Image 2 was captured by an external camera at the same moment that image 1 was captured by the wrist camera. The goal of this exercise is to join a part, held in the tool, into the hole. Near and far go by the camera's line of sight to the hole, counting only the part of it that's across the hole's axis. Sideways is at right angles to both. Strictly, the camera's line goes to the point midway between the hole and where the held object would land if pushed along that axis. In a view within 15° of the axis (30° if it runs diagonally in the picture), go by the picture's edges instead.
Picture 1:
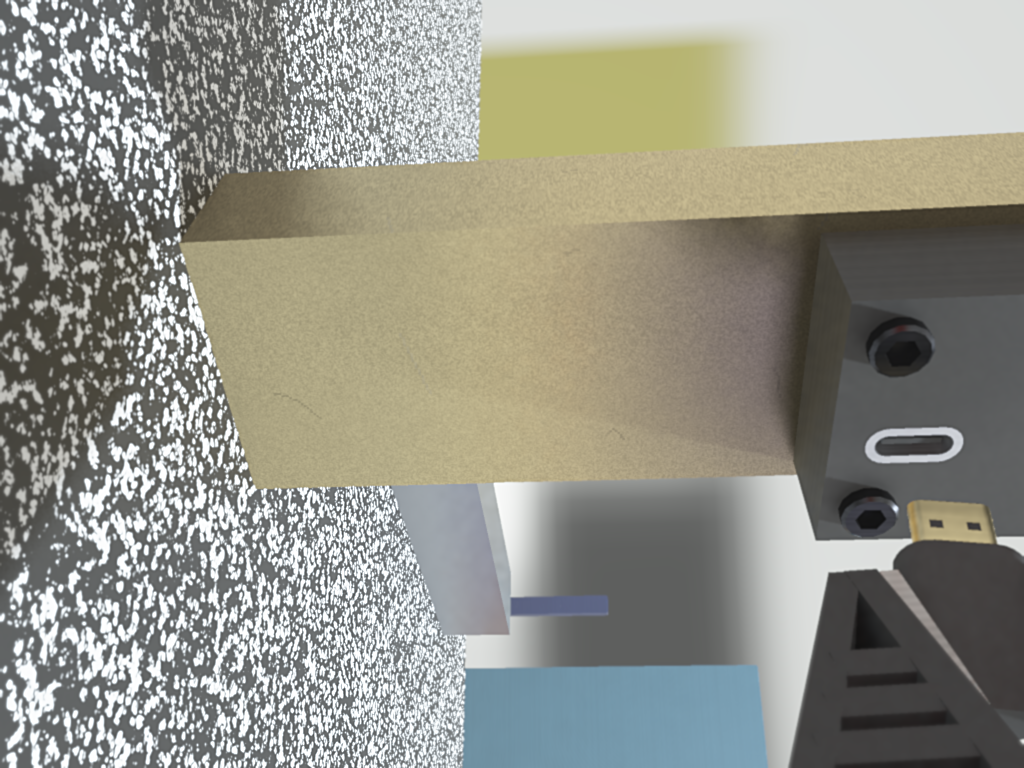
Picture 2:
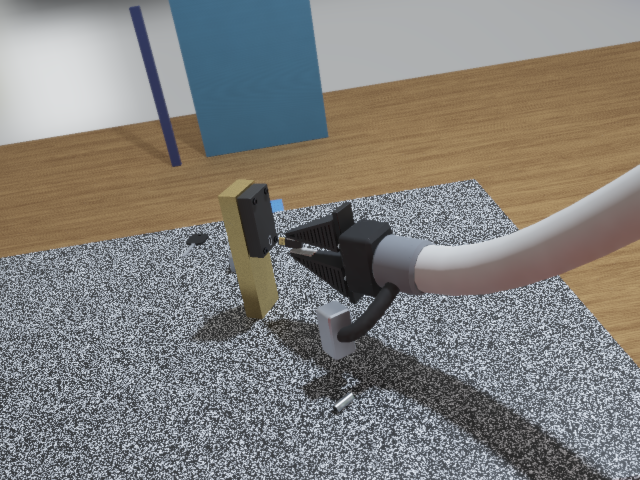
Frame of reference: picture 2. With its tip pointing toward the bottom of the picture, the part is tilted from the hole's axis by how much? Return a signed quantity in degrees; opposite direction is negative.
-3

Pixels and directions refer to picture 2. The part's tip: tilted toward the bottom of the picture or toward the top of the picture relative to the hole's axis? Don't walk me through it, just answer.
up

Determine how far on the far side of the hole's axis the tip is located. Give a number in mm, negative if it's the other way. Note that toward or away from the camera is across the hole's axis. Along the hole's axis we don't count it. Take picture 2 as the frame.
0

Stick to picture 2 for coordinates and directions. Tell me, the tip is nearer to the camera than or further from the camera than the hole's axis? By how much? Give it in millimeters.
0 mm

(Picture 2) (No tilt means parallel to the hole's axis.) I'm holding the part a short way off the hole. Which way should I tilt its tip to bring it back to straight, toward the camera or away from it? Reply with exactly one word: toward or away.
away

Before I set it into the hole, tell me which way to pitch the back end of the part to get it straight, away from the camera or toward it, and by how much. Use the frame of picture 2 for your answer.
Toward the camera by 10°
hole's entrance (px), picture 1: [913, 445]
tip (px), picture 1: [947, 507]
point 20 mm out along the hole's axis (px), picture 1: [971, 575]
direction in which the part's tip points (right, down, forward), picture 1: [0.16, -0.69, 0.71]
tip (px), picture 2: [279, 240]
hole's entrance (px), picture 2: [270, 240]
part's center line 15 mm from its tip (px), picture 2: [293, 242]
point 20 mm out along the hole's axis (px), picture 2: [287, 241]
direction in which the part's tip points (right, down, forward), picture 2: [-0.97, -0.12, 0.23]
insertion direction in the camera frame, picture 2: [-0.92, -0.07, 0.39]
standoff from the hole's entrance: 10 mm
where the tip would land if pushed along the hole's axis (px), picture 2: [270, 240]
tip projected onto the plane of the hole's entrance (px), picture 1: [919, 444]

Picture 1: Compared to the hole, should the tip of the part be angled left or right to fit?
Left.
